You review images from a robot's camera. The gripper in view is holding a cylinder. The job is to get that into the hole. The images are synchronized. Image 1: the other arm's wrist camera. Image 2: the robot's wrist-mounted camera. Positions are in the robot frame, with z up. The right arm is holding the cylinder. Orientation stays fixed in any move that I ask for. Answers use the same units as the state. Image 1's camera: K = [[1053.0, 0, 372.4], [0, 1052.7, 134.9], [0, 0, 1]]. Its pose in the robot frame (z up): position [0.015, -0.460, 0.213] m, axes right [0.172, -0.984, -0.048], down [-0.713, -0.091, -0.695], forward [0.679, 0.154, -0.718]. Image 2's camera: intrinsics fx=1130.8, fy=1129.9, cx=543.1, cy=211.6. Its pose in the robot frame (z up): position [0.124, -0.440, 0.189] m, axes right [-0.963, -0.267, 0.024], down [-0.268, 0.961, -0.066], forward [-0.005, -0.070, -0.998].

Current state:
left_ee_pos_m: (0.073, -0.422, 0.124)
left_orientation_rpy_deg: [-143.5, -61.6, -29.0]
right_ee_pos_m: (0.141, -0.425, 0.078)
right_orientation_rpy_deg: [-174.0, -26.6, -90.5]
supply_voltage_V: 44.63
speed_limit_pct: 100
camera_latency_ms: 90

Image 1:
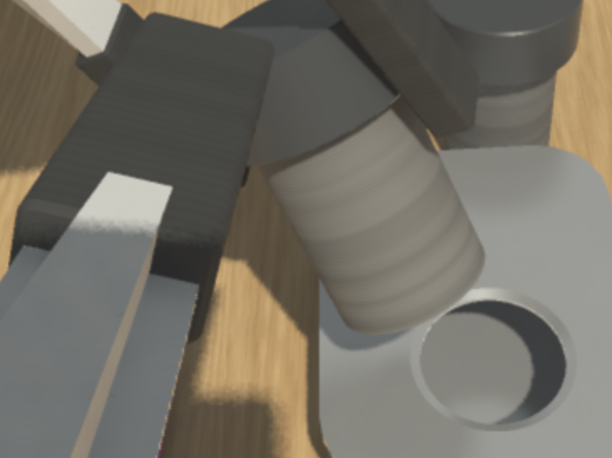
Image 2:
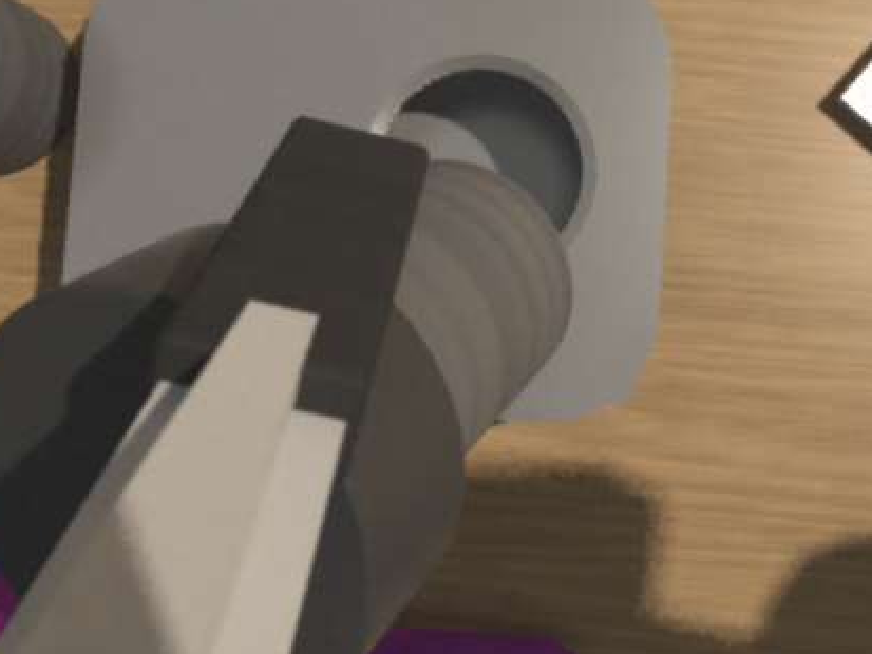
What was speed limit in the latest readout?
100%
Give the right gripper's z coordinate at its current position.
0.078
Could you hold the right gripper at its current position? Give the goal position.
(0.141, -0.425, 0.078)
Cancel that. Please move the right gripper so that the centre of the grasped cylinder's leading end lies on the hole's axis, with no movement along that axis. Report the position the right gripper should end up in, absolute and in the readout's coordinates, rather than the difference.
(0.143, -0.441, 0.078)
